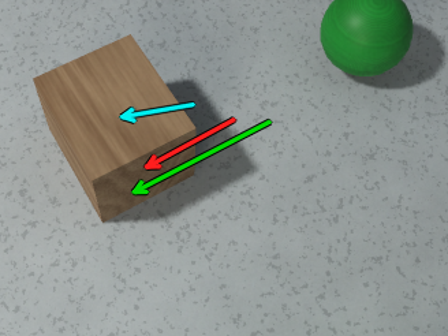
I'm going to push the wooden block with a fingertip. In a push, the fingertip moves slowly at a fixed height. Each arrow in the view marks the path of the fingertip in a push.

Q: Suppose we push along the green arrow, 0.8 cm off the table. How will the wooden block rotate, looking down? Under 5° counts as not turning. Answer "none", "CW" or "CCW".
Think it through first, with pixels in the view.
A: The push goes from [269, 122] to [134, 191].
In the view, it goes mostly left.
The center of mass is at [116, 128]. Projected to the push's height, it's at [119, 144].
The push's line passes below the center of mass.
Pushing left, below the center of mass, turns it clockwise.
Answer: CW
